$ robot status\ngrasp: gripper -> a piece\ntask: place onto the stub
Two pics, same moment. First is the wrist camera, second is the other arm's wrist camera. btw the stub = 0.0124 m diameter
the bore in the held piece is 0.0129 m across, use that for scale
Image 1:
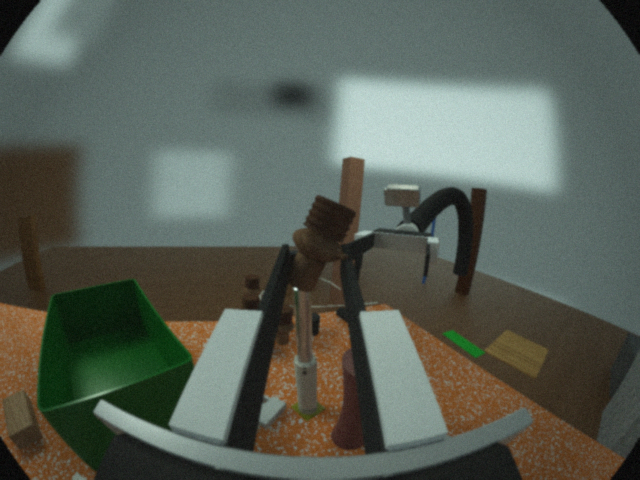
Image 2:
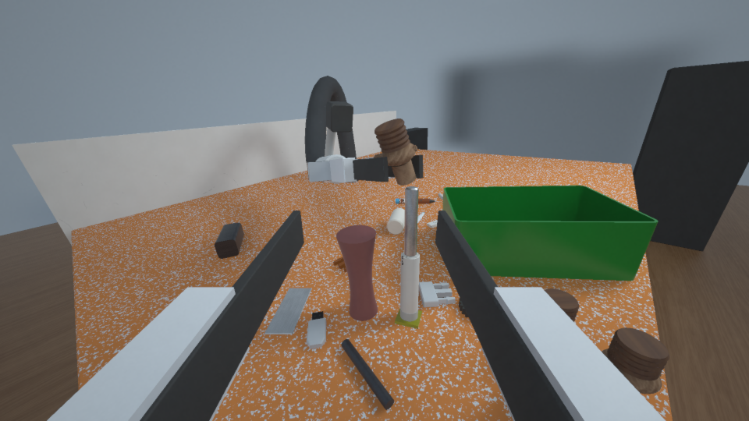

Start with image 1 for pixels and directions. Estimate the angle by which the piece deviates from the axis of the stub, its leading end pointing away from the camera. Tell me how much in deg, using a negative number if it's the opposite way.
-4
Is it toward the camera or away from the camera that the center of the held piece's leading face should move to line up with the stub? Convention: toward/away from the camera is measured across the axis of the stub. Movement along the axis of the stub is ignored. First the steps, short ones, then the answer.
Image 1: leading end at (299, 284), stub at (302, 285)
Image 2: leading end at (406, 180), stub at (411, 187)
Let g be the gap along the axis, d the offset away from image 1's camera, and s the offset to the right in image 1
s ≈ -1.6 mm
In image 1 it looks 0.5 mm out along the axis: 0.9 g + 0.43 d = 0.5
In image 2 it looks -5.0 mm across the axis (right is positive): 0.64 d - 0.77 s = -5.0
Solving: g = 5.2 mm, d = -9.7 mm
=> Away
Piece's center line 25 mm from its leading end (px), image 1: (316, 248)
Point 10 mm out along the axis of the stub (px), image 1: (301, 271)
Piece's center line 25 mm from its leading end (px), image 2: (398, 156)
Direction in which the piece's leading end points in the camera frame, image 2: [0.34, 0.78, 0.52]
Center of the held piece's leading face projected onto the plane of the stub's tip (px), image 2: (406, 185)
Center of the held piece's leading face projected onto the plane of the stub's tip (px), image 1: (299, 291)
